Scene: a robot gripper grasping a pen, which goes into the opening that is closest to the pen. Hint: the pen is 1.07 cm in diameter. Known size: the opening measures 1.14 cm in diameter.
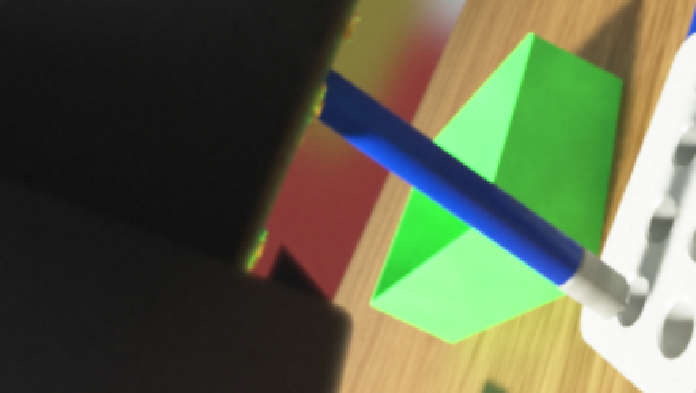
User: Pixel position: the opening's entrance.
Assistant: (631, 299)
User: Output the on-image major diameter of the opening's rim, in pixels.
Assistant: 51
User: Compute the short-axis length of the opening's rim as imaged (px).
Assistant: 25
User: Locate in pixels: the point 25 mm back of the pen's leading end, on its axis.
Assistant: (532, 239)
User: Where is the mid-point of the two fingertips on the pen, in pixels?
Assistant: (303, 73)
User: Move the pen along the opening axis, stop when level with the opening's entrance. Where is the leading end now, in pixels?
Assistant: (635, 308)
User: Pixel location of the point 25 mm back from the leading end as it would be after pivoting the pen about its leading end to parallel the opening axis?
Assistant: (522, 253)
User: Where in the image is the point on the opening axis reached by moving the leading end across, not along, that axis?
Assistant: (613, 290)
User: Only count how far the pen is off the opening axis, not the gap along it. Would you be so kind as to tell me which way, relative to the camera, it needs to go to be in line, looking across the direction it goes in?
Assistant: Away from the camera
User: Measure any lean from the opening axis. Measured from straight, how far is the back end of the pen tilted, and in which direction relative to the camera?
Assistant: 4°, toward the camera
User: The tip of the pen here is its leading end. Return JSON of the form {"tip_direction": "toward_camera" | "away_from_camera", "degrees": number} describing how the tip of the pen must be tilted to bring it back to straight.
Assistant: {"tip_direction": "toward_camera", "degrees": 4}
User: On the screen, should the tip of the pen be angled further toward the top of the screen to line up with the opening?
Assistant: Yes
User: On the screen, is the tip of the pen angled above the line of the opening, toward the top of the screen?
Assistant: No
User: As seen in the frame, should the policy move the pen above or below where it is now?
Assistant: Above
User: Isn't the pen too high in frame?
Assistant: No
